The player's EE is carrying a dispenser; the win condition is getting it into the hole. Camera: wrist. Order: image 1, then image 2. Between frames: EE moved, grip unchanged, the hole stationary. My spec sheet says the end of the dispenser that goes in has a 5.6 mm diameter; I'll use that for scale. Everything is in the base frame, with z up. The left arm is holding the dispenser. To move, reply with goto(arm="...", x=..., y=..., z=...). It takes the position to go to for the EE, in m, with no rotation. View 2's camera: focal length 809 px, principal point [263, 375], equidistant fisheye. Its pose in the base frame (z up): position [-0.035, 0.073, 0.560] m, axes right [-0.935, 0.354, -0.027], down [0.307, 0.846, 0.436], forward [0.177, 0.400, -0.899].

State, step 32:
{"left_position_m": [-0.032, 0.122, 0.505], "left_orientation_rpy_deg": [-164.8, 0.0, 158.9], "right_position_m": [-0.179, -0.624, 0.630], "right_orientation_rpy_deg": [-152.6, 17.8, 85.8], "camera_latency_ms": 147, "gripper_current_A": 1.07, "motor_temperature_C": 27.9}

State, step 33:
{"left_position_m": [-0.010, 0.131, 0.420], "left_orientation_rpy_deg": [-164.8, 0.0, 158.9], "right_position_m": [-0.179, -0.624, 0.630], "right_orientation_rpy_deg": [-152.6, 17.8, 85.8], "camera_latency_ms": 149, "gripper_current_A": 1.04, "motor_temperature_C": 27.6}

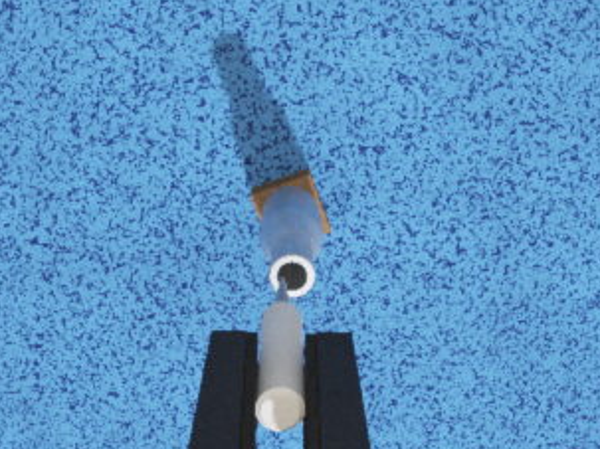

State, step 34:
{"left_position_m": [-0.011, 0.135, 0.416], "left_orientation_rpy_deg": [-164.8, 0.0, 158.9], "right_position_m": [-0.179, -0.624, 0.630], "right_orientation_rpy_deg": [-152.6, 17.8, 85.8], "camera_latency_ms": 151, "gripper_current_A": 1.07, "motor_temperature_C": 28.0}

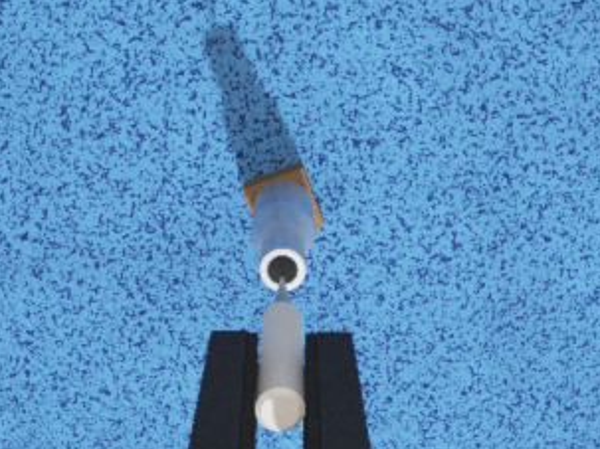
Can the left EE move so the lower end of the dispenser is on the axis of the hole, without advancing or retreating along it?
goto(arm="left", x=-0.011, y=0.136, z=0.416)
